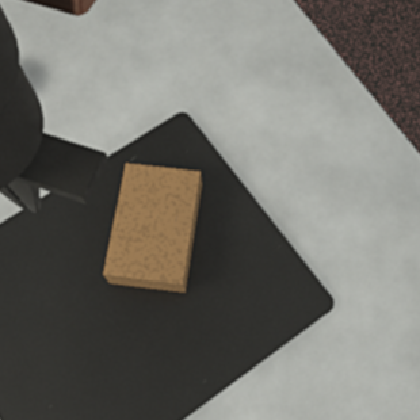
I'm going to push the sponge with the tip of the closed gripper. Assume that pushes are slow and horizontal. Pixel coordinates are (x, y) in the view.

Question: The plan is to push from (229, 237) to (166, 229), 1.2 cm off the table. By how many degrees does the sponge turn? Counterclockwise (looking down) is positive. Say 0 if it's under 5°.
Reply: 0

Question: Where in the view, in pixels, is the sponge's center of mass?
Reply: (155, 227)
